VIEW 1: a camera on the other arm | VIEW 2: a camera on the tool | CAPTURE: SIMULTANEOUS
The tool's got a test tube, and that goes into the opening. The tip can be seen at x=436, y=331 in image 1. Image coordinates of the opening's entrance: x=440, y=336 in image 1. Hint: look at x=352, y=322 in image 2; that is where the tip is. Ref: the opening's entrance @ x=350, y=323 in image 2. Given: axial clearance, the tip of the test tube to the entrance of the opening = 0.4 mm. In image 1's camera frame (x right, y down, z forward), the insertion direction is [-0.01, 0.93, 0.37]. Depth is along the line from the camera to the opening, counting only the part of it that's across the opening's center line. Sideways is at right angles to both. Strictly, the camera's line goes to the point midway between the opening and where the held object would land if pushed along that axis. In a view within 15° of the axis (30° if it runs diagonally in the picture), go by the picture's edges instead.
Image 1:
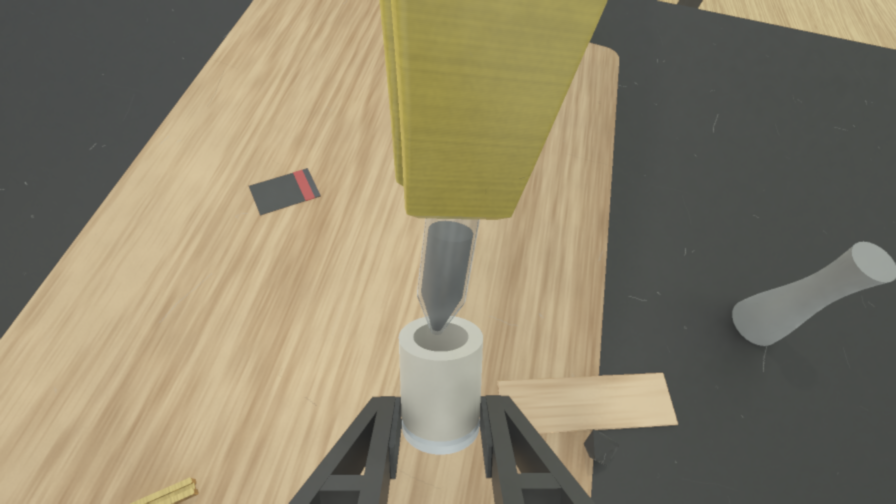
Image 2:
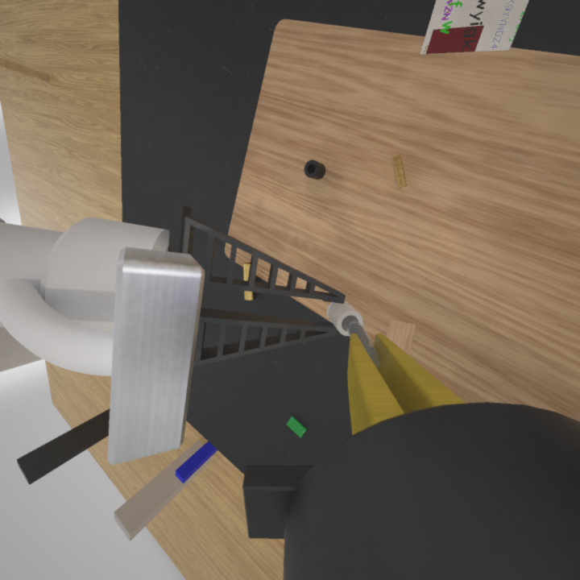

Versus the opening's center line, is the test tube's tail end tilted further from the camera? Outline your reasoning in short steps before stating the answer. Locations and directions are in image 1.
Tip at x=436, y=331
20 mm back along its center line: x=448, y=246
If it were straight, that would be at x=436, y=239
The difference has a component of 5.1 px nearer to the camera
At about 1.89 px/mm, that's 5.1 / 1.89 = 2.7 mm
Its tail end leans asin(2.7 / 20) = 8° that way, so its tip points further from the camera
Answer: no
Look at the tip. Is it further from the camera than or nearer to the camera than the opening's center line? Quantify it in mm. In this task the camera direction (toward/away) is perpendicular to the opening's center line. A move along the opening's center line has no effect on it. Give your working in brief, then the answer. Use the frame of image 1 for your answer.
Image 1: tip at x=436, y=331, opening at x=440, y=336
Image 2: tip at x=352, y=322, opening at x=350, y=323
Let g be the gap along the axis, d the offset away from image 1's camera, and s the offset to the right in image 1
s ≈ -0.9 mm
In image 1 it looks 1.0 mm out along the axis: 0.85 g + 0.53 d = 1.0
In image 2 it looks 1.5 mm across the axis (right is positive): 0.6 d - 0.8 s = 1.5
Solving: g = 0.4 mm, d = 1.3 mm
Answer: further, 1.3 mm
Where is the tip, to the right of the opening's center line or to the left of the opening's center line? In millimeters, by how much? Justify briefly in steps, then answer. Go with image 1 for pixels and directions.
Tip at x=436, y=331, opening at x=440, y=336
Gap along the axis ≈ 0.4 mm
Pushed straight in, it lands at x=436, y=332
Its miss has a component of 4.6 px to the left
Scale that way ≈ 4.9 px/mm
Offset = 4.6 / 4.9 = 0.9 mm
Answer: left, 0.9 mm
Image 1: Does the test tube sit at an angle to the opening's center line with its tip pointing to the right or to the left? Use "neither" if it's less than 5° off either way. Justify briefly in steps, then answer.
Tip at x=436, y=331
20 mm back along its center line: x=448, y=246
If it were straight, that would be at x=436, y=239
The difference has a component of 12.4 px to the right
At about 5.35 px/mm, that's 12.4 / 5.35 = 2.3 mm
Its tail end leans asin(2.3 / 20) = 7° that way, so its tip points to the left
Answer: left
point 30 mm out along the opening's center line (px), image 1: x=441, y=191
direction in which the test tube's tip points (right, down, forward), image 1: [-0.13, 0.86, 0.49]
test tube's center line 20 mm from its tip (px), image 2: x=360, y=339
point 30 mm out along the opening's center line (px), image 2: x=370, y=346
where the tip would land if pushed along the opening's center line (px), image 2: x=352, y=322
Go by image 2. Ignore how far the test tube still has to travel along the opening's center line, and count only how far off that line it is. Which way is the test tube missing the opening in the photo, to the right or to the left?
It's missing it to the right.
